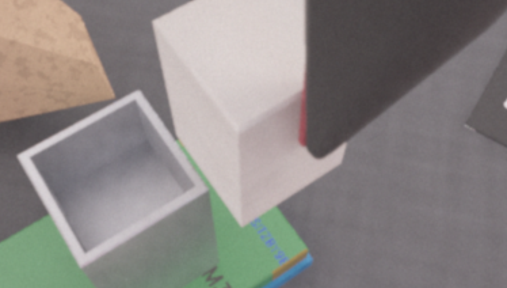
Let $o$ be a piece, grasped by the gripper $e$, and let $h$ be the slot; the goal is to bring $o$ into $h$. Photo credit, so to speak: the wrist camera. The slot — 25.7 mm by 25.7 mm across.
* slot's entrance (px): [111, 171]
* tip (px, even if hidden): [258, 150]
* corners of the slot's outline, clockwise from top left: [28, 157], [135, 98], [196, 186], [84, 254]
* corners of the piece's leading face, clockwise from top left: [181, 137], [271, 85], [336, 163], [242, 224]
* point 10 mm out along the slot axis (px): [102, 150]
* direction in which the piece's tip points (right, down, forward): [-0.02, 0.49, 0.87]
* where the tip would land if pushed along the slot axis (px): [258, 153]
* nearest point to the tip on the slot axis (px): [110, 169]
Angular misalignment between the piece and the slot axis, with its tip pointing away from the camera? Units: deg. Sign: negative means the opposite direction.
0
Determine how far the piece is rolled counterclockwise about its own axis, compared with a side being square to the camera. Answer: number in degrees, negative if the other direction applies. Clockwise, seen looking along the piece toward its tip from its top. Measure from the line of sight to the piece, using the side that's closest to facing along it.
35
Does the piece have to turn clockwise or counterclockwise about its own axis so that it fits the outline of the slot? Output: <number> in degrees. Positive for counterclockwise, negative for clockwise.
0
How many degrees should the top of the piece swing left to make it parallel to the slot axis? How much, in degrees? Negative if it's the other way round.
0
